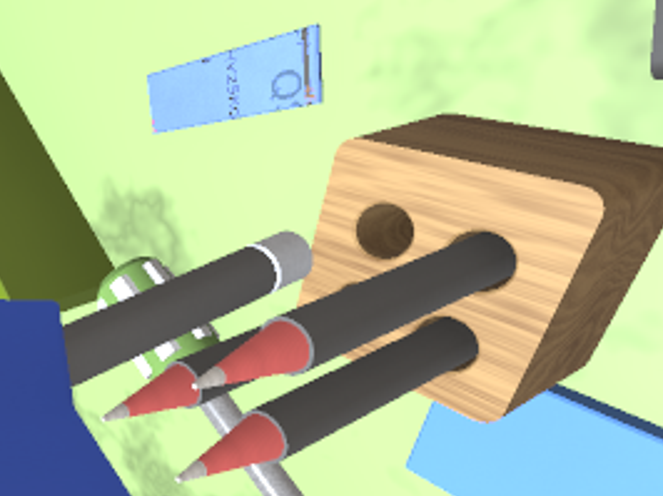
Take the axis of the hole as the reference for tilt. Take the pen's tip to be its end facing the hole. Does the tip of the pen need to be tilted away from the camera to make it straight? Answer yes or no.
yes
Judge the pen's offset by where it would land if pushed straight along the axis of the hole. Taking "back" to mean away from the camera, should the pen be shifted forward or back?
back
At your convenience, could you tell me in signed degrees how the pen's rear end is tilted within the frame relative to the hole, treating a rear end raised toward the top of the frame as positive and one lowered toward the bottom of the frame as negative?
-3°
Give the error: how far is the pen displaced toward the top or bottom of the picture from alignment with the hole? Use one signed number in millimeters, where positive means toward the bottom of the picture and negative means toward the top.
-1.8 mm
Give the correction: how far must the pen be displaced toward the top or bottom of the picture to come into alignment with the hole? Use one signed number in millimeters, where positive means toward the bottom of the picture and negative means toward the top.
+1.8 mm
